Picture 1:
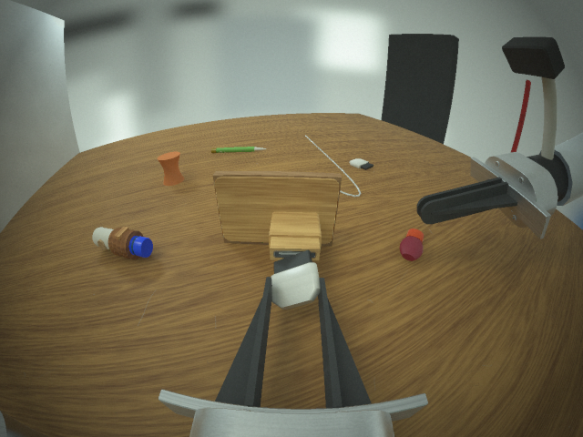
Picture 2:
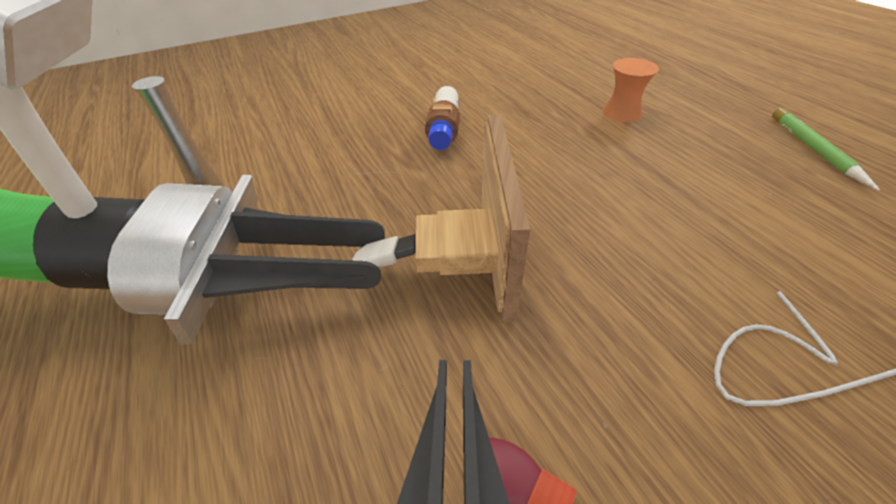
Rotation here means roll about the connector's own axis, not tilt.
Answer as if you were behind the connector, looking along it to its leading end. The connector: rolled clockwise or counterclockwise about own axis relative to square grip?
Counterclockwise
